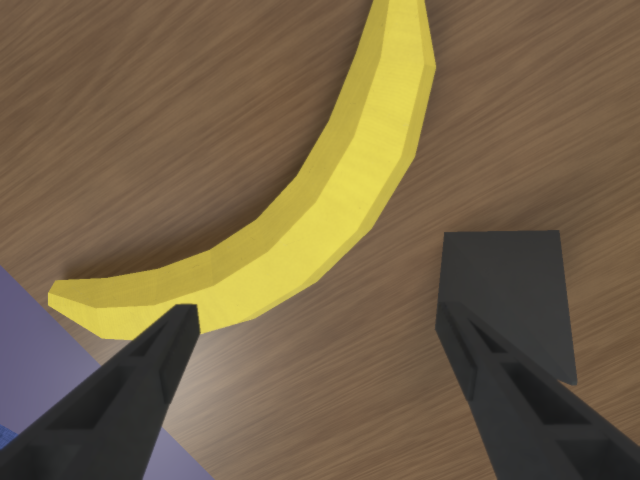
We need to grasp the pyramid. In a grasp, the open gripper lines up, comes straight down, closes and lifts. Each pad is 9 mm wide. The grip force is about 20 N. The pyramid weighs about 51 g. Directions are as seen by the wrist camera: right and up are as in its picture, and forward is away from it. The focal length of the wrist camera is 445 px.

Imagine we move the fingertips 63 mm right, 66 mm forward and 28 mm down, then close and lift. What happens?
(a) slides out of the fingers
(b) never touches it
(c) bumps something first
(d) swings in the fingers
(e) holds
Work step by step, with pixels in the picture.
Open fingertips: [391, 358] and [545, 357]
Their height above the table: 24 mm
Way in: clear.
Between the pads: nothing. They close 2 mm to the side of it.
Answer: b
